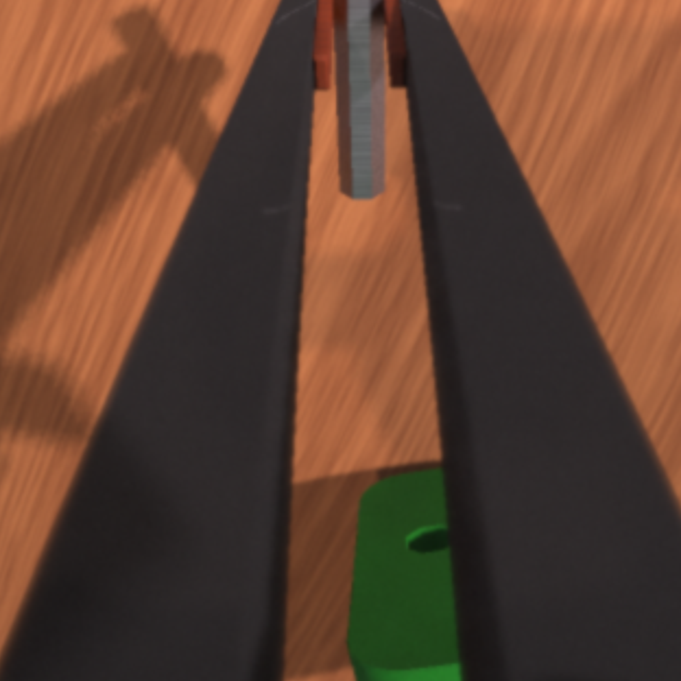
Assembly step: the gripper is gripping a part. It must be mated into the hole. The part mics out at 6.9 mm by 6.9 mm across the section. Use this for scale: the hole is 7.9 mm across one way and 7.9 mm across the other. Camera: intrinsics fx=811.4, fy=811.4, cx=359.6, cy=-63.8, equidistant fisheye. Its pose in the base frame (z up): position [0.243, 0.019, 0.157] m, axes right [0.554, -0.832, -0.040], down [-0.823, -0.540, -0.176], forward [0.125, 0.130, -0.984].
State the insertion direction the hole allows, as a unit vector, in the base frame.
[-0.73, -0.69, 0.00]
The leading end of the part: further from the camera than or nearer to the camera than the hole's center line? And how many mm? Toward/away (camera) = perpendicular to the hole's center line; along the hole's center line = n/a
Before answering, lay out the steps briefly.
Tip at (362,185), hole at (431,538)
Gap along the axis ≈ 63.3 mm
Pushed straight in, it lands at (426,537)
Its miss has a component of 2.5 px further from the camera
Scale that way ≈ 2.95 px/mm
Offset = 2.5 / 2.95 = 0.8 mm
Answer: further, 0.8 mm
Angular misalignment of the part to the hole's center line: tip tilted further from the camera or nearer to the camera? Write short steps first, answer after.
If it were straight, the part would be seen about 83° from end-on
It's seen about 53° from end-on
Its tail end leans 83 - 53 = 30° nearer to the camera, so its tip points further from the camera
Answer: further
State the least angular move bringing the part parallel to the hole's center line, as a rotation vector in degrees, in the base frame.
[-20, 22, 9]
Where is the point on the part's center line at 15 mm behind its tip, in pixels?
(360,102)
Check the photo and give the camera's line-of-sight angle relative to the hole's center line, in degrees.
58°
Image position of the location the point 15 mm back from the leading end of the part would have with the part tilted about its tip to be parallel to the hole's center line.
(345,90)
